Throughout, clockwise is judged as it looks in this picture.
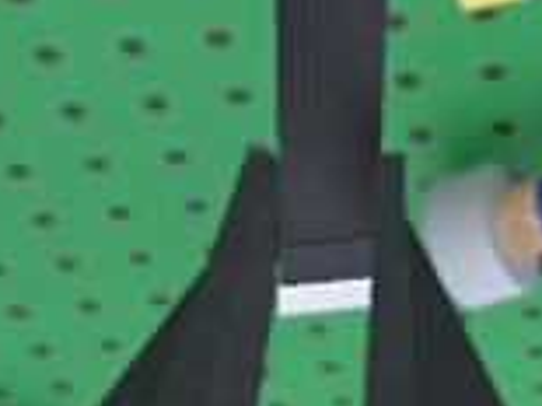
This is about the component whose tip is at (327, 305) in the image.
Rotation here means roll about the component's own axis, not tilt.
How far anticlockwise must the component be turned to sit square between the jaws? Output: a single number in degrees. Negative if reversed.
-9
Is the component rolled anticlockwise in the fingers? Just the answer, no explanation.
Yes
